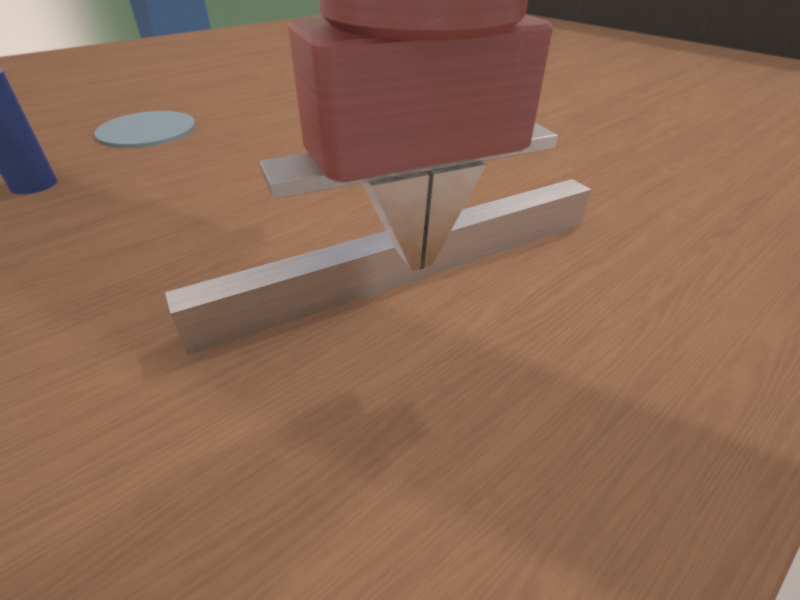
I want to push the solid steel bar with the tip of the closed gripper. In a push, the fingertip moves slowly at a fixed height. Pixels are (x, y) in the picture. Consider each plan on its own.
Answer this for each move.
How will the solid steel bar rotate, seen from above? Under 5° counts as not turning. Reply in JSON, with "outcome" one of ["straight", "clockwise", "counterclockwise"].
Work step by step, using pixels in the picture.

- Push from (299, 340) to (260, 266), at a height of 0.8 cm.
Center of mass: (412, 252)
Looking along the push, its line passes 8.6 cm left of the center of mass.
Pushing on the left turns it clockwise.
Answer: {"outcome": "clockwise"}

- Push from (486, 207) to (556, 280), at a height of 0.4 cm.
Center of mass: (412, 252)
Looking along the push, its line passes 8.0 cm left of the center of mass.
Pushing on the left turns it clockwise.
Answer: {"outcome": "clockwise"}
